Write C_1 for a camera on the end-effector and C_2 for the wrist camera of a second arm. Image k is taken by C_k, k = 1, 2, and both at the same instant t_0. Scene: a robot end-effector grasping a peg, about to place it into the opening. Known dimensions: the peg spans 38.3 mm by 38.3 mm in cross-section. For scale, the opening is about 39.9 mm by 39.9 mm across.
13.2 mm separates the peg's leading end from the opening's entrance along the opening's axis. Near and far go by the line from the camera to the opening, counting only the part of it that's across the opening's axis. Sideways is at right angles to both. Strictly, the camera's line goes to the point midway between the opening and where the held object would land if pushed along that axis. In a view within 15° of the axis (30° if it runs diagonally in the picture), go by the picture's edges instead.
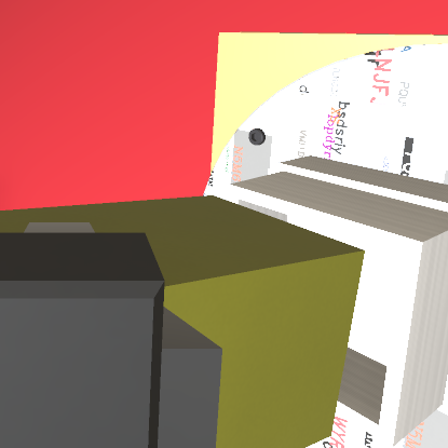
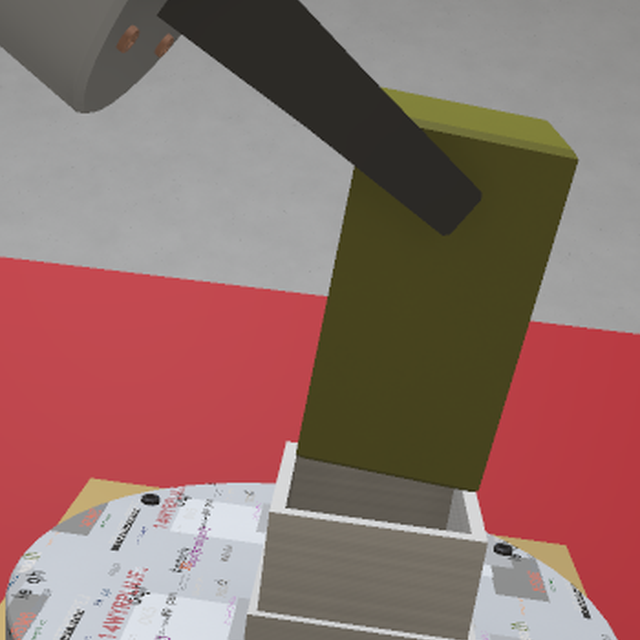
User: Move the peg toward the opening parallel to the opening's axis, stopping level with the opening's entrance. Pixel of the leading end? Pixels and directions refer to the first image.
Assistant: [303, 285]
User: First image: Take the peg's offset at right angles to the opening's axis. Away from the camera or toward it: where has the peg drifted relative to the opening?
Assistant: Toward it
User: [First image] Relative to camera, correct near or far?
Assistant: Far
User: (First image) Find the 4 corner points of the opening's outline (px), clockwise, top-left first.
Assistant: [238, 198], [403, 251], [378, 425], [228, 336]
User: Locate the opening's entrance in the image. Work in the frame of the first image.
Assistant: [301, 301]
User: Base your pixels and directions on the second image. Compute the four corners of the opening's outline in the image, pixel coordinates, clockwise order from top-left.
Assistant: [298, 447], [457, 469], [471, 534], [285, 508]
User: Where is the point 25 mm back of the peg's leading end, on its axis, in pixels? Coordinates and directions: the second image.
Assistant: [412, 333]
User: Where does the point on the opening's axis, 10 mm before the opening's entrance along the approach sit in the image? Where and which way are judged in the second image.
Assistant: [384, 446]
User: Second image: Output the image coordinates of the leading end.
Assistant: [386, 438]
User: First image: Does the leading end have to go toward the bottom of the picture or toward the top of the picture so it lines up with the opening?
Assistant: down
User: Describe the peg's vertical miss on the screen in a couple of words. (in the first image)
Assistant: Too far up
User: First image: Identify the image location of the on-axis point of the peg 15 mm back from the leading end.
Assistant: [221, 311]
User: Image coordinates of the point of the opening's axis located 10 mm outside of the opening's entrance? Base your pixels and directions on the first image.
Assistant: [275, 313]
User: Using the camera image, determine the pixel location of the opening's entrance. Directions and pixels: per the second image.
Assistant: [378, 487]
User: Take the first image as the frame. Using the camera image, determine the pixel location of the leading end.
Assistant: [268, 301]
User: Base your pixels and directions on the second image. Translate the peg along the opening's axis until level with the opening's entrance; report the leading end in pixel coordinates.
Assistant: [377, 493]
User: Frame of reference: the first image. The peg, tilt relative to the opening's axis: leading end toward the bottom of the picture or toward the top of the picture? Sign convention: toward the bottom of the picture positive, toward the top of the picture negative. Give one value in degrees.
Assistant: 7
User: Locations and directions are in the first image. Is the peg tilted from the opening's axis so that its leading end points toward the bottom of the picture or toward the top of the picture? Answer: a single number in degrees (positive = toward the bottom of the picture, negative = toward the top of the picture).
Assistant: 7
